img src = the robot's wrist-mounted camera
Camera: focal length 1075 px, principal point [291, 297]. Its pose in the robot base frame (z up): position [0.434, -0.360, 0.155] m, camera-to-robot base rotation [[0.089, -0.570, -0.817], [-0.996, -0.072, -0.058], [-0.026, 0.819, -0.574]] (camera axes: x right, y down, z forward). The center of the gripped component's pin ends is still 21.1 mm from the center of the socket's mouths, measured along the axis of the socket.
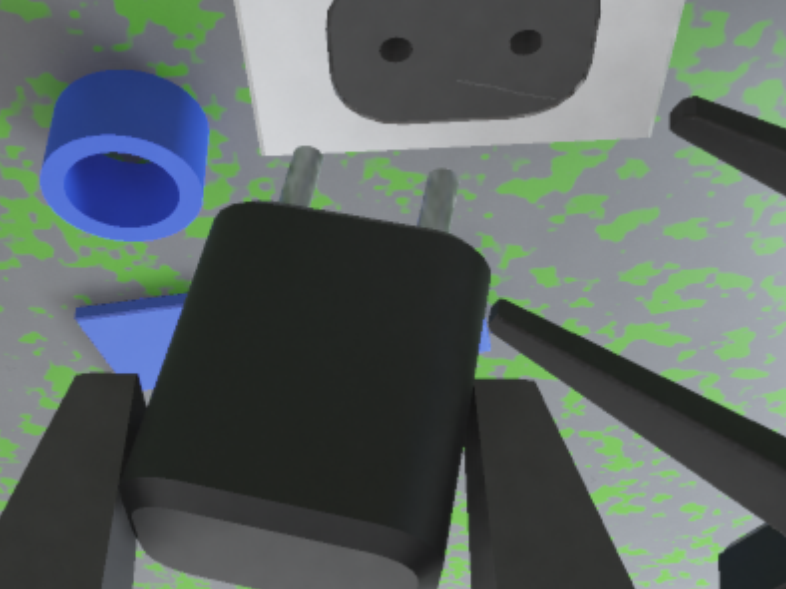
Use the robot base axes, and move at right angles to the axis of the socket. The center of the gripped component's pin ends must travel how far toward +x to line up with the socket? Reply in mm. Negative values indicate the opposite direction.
4.0
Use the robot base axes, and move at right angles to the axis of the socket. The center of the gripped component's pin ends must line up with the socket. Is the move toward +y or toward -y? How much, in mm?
-y, 12.4 mm
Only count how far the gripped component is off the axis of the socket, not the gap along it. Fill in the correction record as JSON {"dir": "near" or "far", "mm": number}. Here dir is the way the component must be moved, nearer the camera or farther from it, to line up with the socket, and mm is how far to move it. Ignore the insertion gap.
{"dir": "near", "mm": 1.1}
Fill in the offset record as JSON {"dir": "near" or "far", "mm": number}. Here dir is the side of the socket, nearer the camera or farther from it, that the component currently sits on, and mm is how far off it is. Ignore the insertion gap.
{"dir": "far", "mm": 1.1}
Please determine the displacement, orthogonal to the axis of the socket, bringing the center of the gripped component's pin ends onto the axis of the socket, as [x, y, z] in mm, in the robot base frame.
[4.0, -12.4, 0.0]
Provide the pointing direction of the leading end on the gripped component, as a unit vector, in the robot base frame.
[0.03, -0.21, -0.98]
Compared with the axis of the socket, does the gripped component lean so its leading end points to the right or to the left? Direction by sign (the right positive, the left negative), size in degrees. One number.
12
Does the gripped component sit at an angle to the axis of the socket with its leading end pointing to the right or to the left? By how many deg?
right, 12 degrees
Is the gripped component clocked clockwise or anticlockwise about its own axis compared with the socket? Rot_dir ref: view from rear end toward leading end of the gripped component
clockwise
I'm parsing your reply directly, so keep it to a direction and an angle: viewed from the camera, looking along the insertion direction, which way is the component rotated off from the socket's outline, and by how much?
clockwise 5°
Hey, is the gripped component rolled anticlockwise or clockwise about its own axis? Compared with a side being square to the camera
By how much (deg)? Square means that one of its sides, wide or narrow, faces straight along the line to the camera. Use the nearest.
anticlockwise, 7 degrees
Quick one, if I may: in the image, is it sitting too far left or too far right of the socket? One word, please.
left
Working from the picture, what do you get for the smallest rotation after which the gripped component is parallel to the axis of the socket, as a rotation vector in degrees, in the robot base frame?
[12, 2, 0]
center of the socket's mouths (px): [460, 46]
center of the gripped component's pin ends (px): [376, 165]
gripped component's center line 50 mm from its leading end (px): [292, 490]
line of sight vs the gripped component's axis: 49 degrees
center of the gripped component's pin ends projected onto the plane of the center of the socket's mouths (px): [373, 59]
